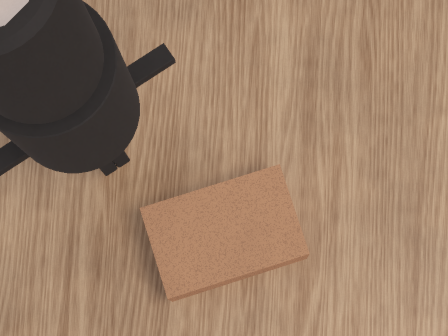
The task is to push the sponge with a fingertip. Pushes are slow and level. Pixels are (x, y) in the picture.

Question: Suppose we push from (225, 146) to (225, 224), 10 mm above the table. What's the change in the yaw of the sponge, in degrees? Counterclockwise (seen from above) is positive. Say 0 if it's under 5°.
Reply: 0
